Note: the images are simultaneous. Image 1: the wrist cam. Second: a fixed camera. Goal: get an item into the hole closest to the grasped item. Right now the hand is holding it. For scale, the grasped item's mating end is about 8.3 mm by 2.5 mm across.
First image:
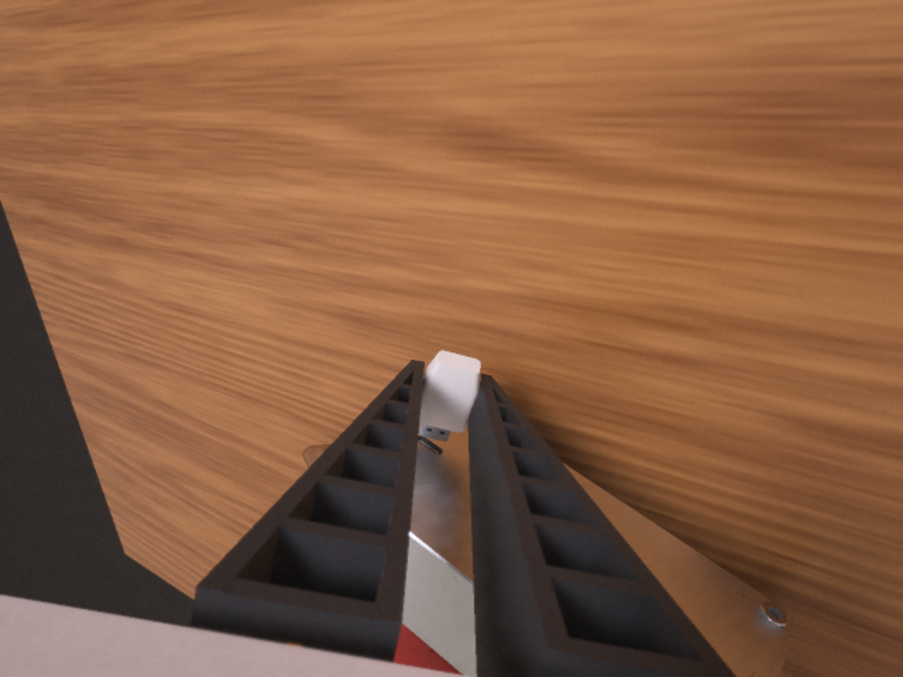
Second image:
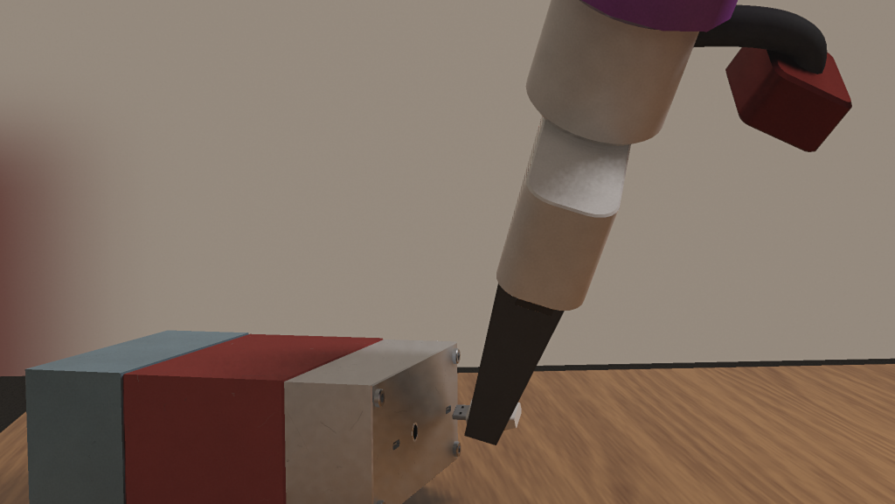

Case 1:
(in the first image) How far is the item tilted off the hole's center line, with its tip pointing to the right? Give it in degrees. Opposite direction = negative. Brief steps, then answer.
Tip at [433, 436]
20 mm back along its center line: [451, 384]
If it were straight, that would be at [449, 382]
The difference has a component of 2.8 px to the right
At about 3.85 px/mm, that's 2.8 / 3.85 = 0.7 mm
Its back end leans asin(0.7 / 20) = 2° that way, so its tip points to the left
So: -2

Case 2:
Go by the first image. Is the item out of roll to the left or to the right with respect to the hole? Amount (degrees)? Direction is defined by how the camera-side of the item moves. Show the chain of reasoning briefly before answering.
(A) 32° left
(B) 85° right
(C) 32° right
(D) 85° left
Across its tip, its midline runs from [418, 432] to [447, 439]
Matched to the hole, that would run from [422, 427] to [444, 444]
So it's rolled about 32° to the right
So: C

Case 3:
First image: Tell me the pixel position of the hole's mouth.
[429, 445]

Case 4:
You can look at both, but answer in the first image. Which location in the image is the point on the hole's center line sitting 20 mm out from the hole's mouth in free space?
[444, 392]

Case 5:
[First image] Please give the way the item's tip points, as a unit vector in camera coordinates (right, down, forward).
[-0.25, 0.76, 0.60]

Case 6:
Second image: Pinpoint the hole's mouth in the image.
[448, 409]

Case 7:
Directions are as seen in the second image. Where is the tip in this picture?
[454, 411]

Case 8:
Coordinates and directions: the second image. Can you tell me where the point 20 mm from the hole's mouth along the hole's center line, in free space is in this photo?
[493, 411]

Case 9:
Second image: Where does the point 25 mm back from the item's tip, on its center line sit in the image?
[511, 414]

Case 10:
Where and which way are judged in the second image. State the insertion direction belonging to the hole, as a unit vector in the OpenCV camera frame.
[-0.96, -0.01, 0.27]

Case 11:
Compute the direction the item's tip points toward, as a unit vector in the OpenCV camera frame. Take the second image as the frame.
[-0.95, -0.01, 0.31]

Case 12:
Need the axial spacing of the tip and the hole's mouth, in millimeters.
2.8 mm

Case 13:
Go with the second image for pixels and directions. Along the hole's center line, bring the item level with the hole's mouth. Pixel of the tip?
[448, 411]

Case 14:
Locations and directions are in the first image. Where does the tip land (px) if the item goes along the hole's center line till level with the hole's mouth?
[431, 443]
